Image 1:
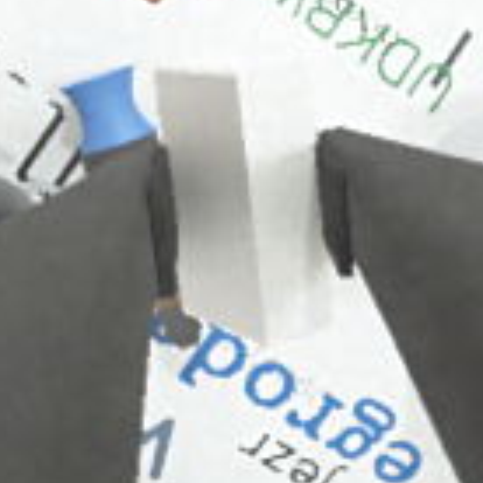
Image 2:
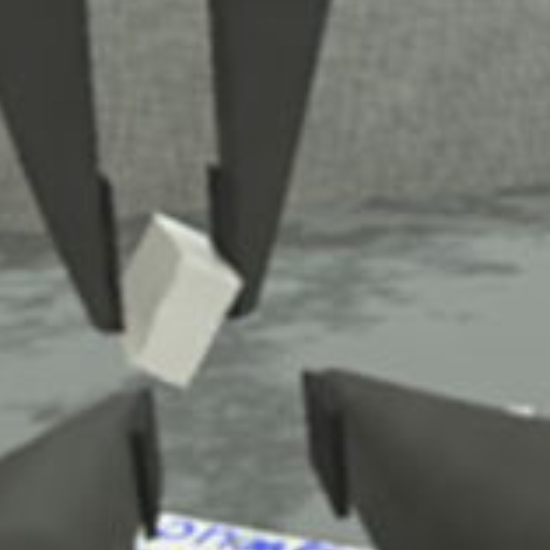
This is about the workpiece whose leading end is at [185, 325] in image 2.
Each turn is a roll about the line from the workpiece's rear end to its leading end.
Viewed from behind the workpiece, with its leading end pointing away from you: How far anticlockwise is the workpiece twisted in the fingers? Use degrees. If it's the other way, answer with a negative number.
31.5
